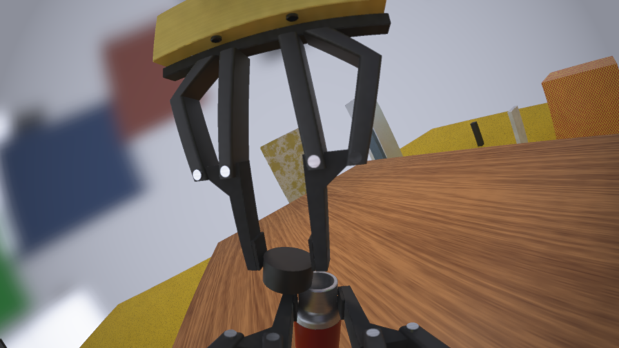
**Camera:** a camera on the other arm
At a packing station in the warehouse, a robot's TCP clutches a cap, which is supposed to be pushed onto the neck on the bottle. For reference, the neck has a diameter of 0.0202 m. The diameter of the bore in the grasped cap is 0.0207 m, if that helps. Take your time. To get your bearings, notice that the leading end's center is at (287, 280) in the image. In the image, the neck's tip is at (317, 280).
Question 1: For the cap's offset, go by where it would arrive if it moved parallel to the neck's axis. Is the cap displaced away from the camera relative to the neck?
No
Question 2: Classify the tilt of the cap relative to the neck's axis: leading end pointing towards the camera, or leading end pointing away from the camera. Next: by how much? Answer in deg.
Away, 1.3°
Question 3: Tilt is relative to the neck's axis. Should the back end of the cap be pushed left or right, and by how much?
Left, 6.6°
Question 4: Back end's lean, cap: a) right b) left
a
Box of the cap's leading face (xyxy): [262, 268, 311, 295]
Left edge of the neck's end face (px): (298, 280)
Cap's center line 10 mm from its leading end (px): (288, 262)
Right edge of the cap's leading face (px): (311, 282)
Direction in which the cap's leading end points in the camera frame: [-0.11, 0.99, 0.13]
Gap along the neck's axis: 3.6 mm
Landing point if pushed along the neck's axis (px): (287, 286)
